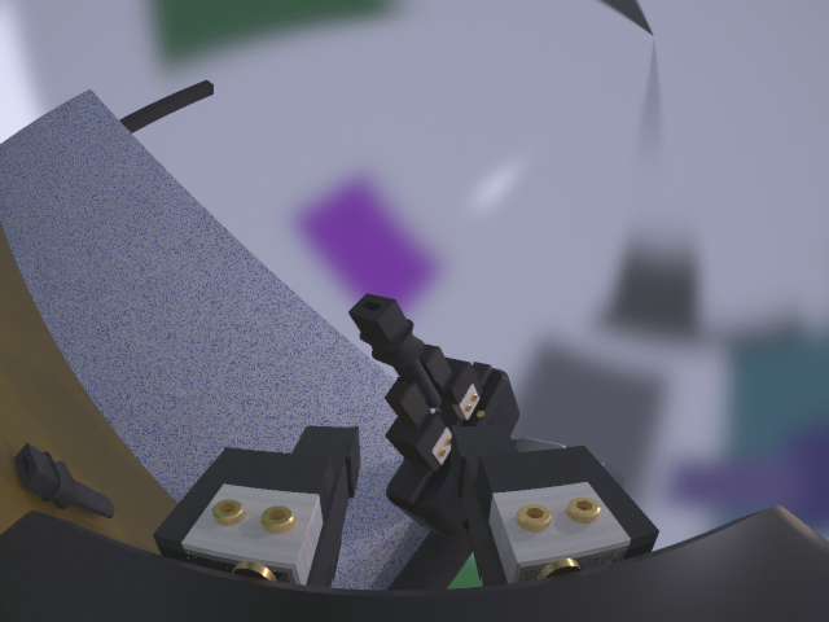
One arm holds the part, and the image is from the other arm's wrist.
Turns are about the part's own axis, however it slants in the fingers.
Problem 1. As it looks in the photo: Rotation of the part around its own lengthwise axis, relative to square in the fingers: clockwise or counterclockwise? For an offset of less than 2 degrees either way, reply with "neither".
Clockwise
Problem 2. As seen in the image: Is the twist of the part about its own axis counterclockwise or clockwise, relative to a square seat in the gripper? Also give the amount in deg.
6 degrees clockwise
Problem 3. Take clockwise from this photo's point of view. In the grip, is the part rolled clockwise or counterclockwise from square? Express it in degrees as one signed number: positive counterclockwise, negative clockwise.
-6
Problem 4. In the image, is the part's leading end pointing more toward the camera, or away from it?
Toward
